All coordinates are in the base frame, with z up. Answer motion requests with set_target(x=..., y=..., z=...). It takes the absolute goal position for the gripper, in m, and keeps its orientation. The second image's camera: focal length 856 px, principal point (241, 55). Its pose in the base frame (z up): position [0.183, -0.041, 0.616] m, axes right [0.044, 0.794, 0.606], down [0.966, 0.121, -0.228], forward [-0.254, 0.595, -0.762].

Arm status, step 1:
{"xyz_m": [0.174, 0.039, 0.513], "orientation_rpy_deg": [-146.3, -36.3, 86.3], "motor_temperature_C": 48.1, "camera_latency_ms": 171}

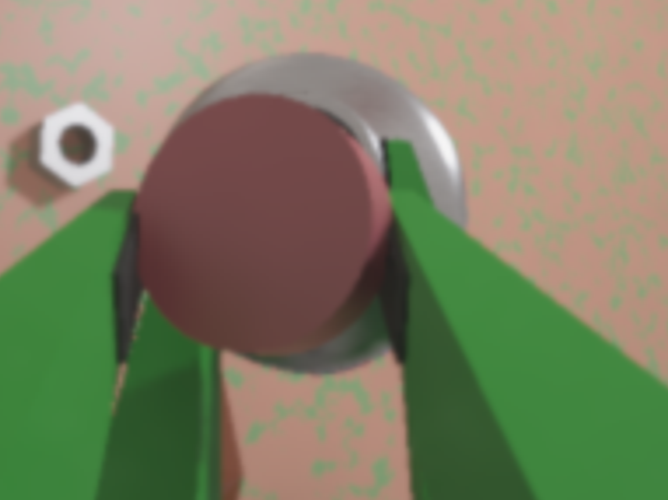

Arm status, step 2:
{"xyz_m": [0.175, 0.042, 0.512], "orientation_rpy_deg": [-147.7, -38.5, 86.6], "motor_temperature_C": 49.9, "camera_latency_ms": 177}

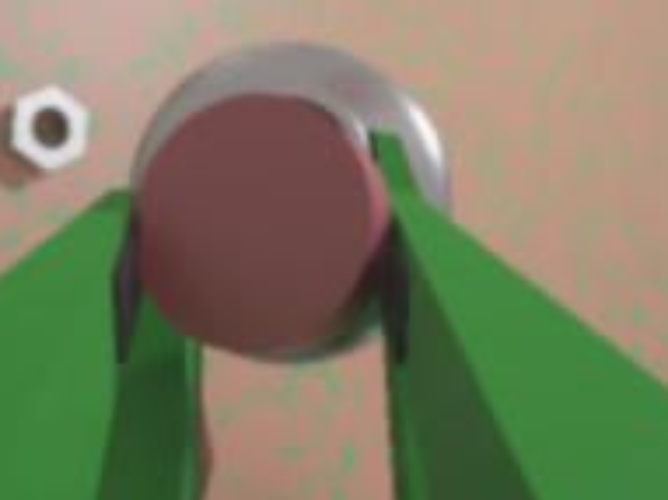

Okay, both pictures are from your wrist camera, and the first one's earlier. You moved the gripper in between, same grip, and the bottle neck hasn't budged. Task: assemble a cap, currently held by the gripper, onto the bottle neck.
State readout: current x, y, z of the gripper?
[0.175, 0.042, 0.512]

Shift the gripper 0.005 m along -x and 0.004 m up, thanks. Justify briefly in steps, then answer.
Now at [0.175, 0.042, 0.512]
Move by [-0.005, 0.000, 0.004]
x: 0.175 - 0.005 = 0.170
y: 0.042 + 0.000 = 0.042
z: 0.512 + 0.004 = 0.516
Final answer: set_target(x=0.170, y=0.042, z=0.516)
